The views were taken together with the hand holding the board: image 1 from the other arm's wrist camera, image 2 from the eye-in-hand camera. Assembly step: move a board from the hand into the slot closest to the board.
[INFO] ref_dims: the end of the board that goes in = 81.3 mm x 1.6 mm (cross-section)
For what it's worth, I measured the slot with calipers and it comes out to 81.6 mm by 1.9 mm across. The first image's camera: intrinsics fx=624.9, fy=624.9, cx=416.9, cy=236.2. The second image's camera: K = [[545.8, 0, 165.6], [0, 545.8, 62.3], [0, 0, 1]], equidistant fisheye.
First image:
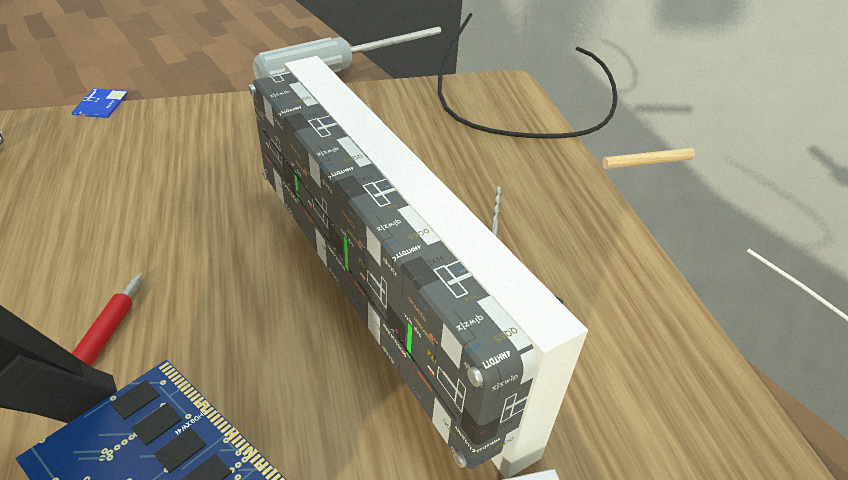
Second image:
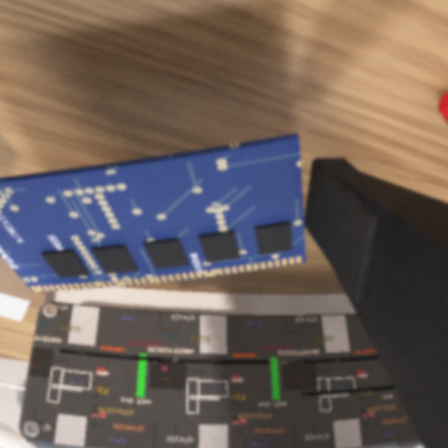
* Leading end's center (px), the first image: [233, 426]
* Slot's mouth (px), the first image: [397, 336]
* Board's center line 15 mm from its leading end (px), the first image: [193, 457]
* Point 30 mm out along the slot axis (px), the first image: [325, 369]
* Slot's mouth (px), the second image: [165, 359]
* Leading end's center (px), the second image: [163, 280]
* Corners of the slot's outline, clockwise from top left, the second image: [64, 348], [264, 360], [265, 364], [63, 353]
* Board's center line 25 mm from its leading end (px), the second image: [141, 235]
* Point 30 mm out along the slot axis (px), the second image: [171, 331]
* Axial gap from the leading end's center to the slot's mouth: 6.63 cm
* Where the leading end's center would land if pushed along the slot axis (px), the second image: [152, 356]
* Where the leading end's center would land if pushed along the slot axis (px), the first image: [403, 348]
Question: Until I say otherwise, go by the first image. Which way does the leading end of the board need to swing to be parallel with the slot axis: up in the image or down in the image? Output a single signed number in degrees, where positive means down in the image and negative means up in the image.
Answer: 14
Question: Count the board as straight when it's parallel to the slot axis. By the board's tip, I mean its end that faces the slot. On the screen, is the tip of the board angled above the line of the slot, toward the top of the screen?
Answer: Yes
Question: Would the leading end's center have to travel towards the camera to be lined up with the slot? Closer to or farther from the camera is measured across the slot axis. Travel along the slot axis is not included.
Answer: No
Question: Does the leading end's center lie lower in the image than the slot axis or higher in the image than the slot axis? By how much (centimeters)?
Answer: 0.49 cm lower
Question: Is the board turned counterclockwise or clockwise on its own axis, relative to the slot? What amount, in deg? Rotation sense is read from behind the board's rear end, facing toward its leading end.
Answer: 3° counterclockwise
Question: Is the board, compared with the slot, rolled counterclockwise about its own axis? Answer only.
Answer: Yes
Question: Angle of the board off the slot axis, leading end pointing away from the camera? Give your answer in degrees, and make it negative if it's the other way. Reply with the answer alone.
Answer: 10
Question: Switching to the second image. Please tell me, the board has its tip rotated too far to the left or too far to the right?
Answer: Too far to the right.
